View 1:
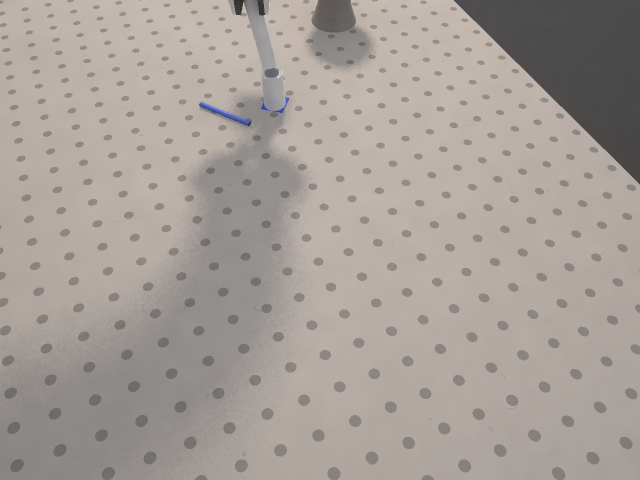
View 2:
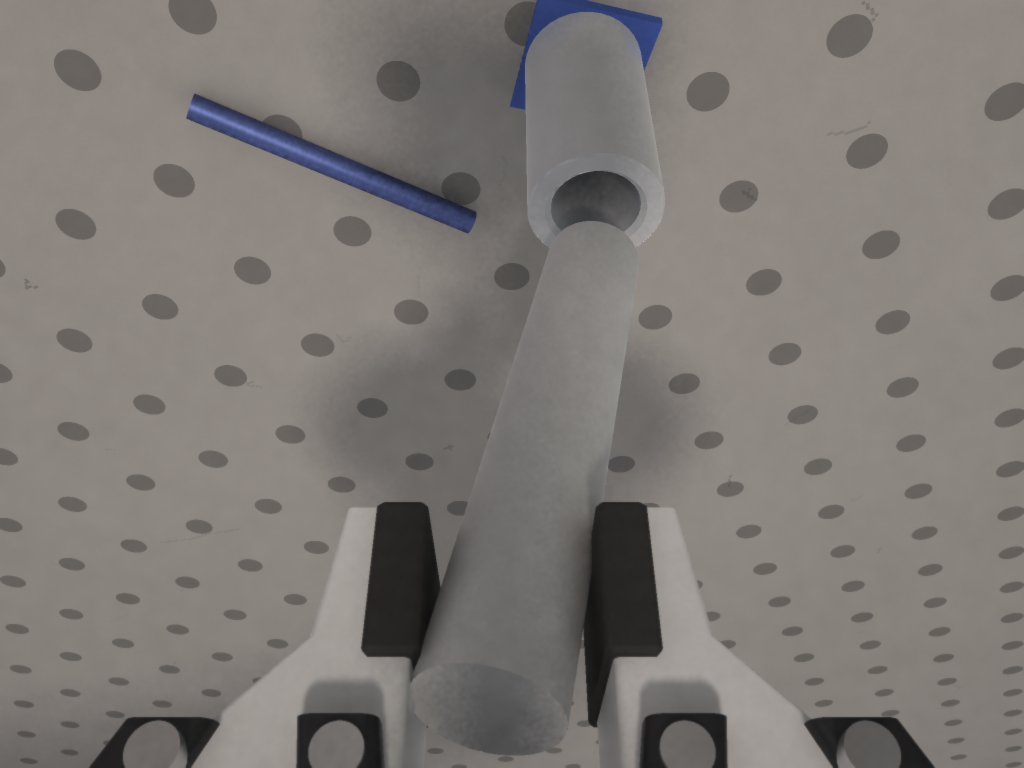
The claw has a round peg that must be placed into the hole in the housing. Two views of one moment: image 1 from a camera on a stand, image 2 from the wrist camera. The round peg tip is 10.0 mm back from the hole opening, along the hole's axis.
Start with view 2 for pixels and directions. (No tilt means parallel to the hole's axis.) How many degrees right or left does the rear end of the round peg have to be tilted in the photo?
9° right.
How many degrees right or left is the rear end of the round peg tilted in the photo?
9° left.
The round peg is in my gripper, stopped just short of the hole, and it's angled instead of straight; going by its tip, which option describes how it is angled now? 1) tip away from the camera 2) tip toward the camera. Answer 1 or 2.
1
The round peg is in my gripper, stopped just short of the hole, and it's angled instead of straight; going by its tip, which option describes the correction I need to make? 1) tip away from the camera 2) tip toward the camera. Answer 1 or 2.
2
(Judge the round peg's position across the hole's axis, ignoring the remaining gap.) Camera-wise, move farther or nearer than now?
Nearer
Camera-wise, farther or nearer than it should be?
Farther
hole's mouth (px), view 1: (271, 72)
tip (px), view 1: (269, 65)
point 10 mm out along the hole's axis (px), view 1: (270, 64)
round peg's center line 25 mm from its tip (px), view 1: (263, 42)
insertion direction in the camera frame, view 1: [0.02, 0.56, 0.83]
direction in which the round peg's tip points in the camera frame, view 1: [0.20, 0.73, 0.66]
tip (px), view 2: (593, 261)
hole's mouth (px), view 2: (595, 211)
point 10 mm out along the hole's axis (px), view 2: (599, 252)
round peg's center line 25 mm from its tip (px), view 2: (572, 350)
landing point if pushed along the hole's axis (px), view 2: (589, 220)
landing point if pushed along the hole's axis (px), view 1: (270, 73)
